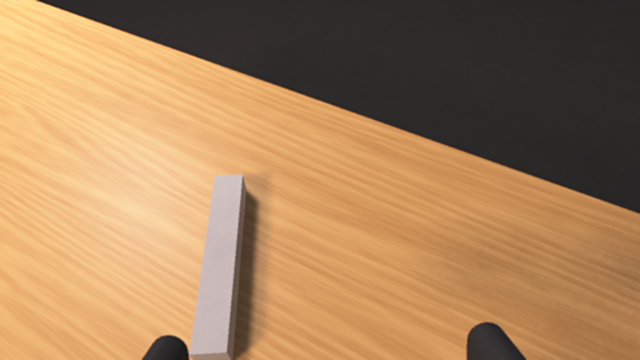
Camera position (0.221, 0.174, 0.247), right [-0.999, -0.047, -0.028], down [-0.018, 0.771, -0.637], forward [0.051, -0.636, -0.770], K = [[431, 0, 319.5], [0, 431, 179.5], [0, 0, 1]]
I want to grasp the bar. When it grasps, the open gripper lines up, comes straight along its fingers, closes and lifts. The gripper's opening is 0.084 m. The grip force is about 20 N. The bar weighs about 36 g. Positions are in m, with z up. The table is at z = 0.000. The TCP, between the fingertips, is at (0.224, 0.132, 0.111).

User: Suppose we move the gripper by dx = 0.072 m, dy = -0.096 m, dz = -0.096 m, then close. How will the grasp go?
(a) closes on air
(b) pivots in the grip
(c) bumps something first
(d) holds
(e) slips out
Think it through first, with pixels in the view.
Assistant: Open fingertips: (154, 247) and (288, 242)
Their height above the table: 0.015 m
Way in: clear.
The fingers overlap it by 0.015 m from their tips.
Width at the pads: 0.019 m
Once gripped, the pads press on it head-on.
Weight: about 36 g
Center of mass: (222, 257)
The pads can hold that.
Answer: d
